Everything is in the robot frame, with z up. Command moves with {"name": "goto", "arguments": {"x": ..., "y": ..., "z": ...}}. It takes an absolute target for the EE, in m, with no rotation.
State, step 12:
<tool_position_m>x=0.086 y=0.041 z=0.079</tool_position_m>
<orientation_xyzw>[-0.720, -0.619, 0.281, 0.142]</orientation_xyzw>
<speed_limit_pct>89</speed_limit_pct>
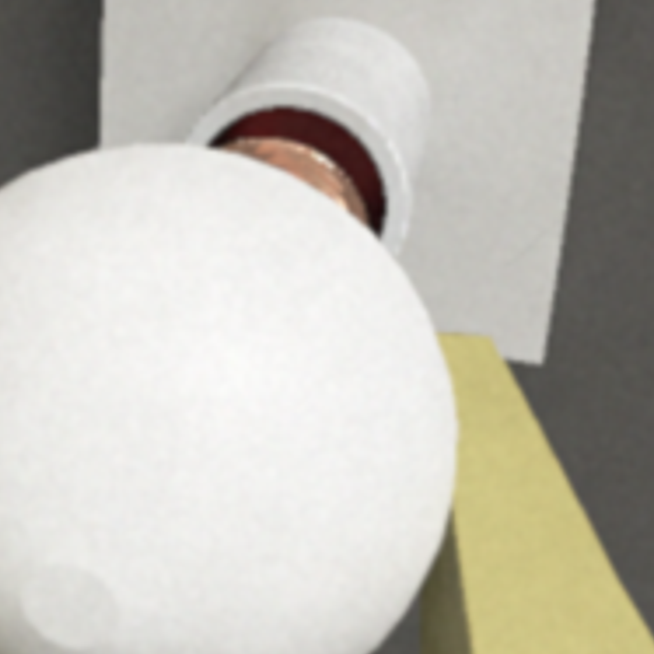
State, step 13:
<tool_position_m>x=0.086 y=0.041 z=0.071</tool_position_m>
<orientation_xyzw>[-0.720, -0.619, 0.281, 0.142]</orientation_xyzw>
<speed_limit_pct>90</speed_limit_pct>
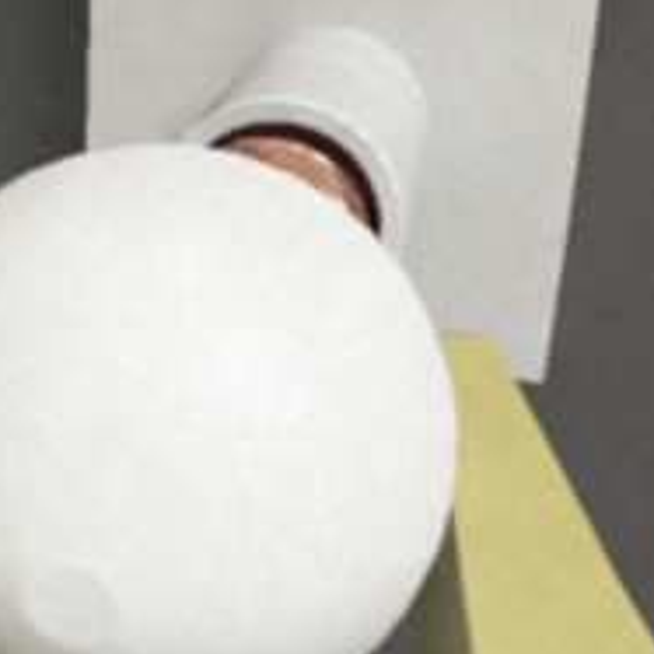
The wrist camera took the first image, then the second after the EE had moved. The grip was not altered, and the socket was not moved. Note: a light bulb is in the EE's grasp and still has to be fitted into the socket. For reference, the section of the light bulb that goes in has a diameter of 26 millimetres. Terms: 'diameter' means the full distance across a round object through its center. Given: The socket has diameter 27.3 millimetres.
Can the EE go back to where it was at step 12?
{"name": "goto", "arguments": {"x": 0.086, "y": 0.041, "z": 0.079}}
